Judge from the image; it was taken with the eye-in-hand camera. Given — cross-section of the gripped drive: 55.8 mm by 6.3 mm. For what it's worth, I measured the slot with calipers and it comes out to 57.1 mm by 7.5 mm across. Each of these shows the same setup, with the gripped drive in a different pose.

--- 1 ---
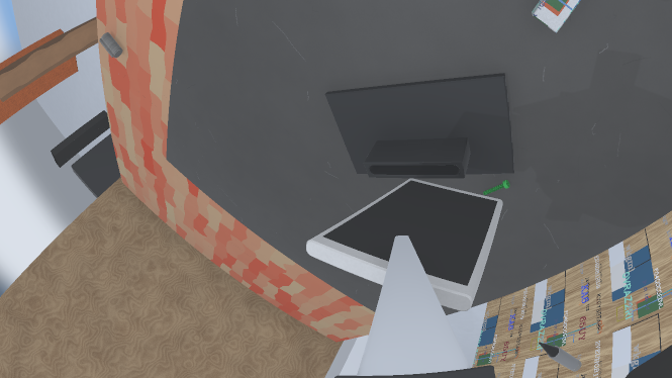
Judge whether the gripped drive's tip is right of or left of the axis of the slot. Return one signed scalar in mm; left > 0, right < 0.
-27.4
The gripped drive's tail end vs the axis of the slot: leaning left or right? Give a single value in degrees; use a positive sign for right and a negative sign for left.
-10
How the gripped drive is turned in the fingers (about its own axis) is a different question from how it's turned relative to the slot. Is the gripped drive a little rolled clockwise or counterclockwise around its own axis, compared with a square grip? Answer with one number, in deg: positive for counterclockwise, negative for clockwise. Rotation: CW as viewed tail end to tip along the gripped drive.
2
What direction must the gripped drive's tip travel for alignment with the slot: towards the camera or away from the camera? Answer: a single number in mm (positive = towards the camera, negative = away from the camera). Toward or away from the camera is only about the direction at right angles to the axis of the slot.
-4.2
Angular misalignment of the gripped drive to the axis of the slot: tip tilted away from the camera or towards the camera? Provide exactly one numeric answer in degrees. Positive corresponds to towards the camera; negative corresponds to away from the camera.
-28
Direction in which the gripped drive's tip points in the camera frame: [0.46, -0.02, 0.89]
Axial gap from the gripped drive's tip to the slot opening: 11.3 mm

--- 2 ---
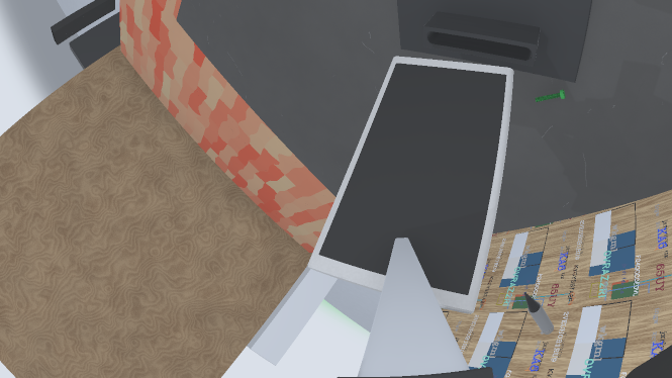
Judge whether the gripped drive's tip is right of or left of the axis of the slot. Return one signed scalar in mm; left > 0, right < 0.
6.2
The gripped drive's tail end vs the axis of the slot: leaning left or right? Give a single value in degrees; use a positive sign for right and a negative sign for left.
12
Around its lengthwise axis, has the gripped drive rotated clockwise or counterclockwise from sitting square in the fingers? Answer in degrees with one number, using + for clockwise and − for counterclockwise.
-1
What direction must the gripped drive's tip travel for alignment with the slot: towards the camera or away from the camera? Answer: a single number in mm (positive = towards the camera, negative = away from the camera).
-2.2
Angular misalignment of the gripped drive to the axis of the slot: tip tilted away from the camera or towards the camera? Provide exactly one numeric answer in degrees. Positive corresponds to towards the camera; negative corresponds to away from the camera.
10
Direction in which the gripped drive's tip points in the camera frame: [0.34, -0.77, 0.55]
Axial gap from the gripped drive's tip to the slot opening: 31.1 mm

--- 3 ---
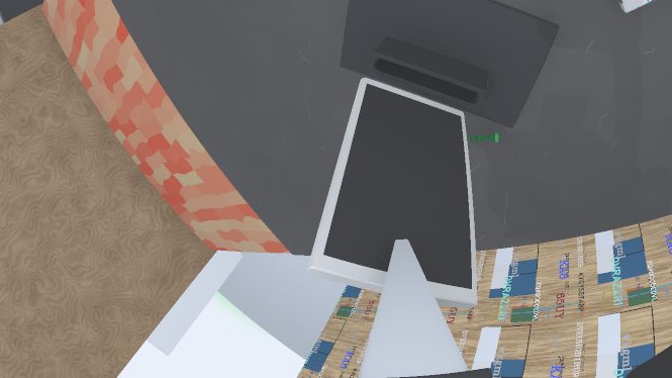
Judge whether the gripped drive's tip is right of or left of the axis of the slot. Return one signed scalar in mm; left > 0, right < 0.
1.6
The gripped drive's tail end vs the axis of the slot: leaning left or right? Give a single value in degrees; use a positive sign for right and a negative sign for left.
14
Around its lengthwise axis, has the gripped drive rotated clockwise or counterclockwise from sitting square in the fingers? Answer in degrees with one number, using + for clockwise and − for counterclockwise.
22
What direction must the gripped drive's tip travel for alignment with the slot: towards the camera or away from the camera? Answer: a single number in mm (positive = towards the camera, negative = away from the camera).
6.6
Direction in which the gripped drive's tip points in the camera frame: [0.16, -0.60, 0.78]
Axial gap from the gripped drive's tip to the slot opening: 9.8 mm

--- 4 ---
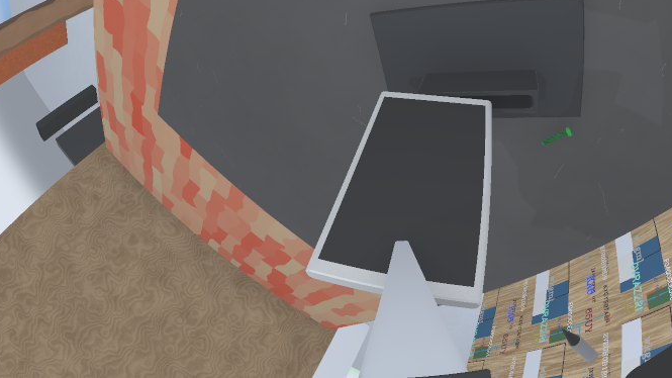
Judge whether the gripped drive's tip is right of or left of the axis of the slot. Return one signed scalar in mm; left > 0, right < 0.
20.2
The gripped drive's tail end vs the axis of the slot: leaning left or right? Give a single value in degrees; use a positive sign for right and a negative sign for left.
6
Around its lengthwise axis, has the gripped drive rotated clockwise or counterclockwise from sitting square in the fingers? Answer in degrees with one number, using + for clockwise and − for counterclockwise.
0
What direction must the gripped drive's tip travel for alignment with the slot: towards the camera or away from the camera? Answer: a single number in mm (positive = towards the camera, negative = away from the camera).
3.0
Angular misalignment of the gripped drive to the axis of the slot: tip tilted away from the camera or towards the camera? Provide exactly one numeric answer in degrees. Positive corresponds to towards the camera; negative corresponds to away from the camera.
4
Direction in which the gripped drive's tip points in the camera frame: [0.29, -0.60, 0.75]
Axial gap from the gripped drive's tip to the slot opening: 3.9 mm

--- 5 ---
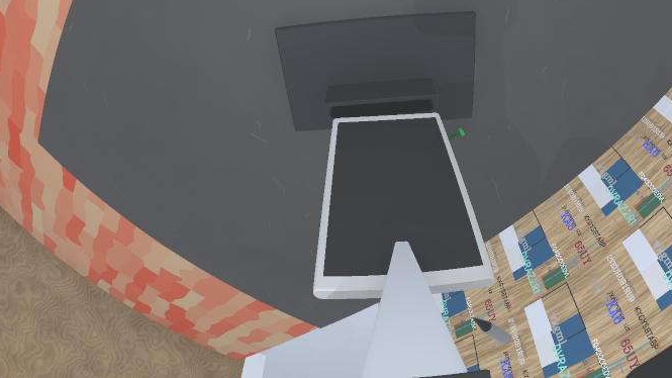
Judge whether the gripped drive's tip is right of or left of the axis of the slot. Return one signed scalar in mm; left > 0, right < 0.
-1.9
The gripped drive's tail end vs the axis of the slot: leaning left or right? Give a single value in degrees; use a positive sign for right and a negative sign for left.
1
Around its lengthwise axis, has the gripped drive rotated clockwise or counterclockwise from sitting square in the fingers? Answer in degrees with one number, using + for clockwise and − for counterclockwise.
1
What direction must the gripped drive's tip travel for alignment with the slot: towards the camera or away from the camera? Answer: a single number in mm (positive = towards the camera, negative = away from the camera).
2.1
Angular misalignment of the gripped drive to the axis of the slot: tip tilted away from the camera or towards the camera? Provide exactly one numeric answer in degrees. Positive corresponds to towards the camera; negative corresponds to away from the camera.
2
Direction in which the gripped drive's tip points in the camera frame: [0.00, -0.49, 0.87]
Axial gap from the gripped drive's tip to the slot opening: 8.2 mm

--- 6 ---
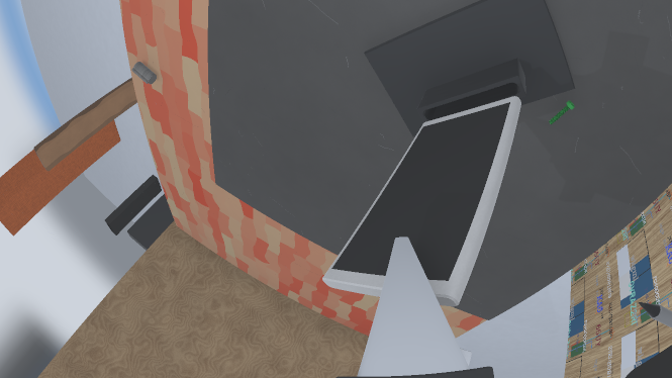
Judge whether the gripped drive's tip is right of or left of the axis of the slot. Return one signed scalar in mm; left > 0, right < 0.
-1.3
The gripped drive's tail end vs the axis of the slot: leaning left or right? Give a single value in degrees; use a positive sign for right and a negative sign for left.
-7
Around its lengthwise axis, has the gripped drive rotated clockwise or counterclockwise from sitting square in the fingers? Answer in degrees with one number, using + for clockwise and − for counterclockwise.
-31
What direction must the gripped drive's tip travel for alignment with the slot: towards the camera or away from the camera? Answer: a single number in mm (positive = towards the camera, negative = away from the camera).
-4.9
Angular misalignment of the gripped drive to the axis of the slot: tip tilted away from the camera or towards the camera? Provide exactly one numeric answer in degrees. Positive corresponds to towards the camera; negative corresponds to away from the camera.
4
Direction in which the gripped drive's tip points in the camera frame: [0.49, -0.54, 0.69]
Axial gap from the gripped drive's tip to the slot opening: 18.8 mm

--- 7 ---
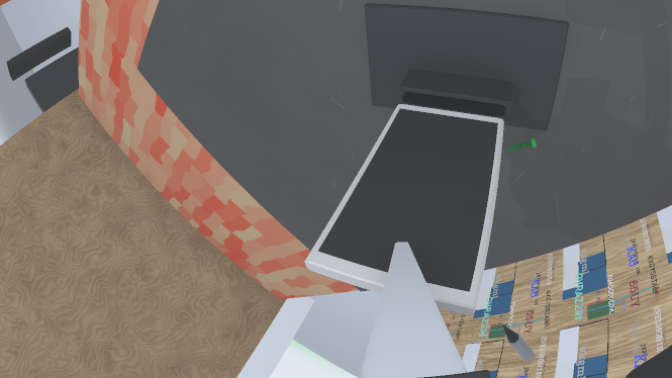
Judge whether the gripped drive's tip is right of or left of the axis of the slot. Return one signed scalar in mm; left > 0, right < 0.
0.0
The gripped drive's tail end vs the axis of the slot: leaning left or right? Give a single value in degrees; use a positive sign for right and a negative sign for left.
0
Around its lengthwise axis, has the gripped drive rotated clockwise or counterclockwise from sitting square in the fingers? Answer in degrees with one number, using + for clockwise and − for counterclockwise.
0
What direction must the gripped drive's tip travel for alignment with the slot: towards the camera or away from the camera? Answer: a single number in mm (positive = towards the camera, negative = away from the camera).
0.0
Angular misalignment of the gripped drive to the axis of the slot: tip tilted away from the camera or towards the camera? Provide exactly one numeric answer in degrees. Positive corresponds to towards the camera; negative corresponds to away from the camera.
0
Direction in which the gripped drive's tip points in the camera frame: [0.38, -0.51, 0.77]
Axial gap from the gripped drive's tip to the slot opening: 10.9 mm

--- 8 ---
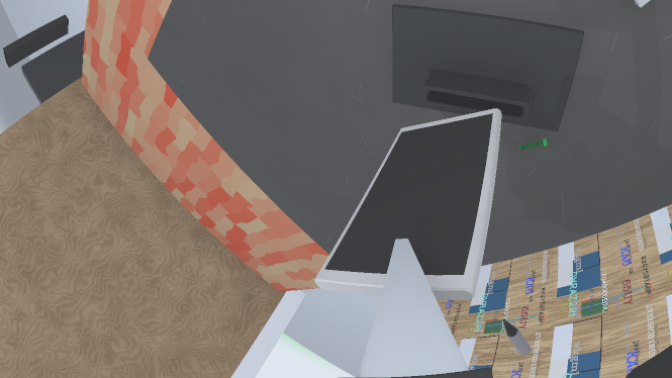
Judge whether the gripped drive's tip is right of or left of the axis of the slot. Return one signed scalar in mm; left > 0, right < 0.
11.1
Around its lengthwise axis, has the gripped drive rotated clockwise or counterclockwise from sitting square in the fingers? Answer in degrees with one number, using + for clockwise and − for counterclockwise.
-23
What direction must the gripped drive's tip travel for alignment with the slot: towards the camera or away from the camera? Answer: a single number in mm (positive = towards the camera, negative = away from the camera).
0.8
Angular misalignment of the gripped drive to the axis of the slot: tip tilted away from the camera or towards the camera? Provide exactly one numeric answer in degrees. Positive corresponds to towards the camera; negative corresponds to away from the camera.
-2
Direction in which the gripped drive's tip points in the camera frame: [0.39, -0.48, 0.79]
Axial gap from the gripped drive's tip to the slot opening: 23.3 mm
